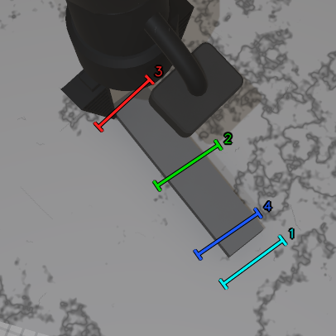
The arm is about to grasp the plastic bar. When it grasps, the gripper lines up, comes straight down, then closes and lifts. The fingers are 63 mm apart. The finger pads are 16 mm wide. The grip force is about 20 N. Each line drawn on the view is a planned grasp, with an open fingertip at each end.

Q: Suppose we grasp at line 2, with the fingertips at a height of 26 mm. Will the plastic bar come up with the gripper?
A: No
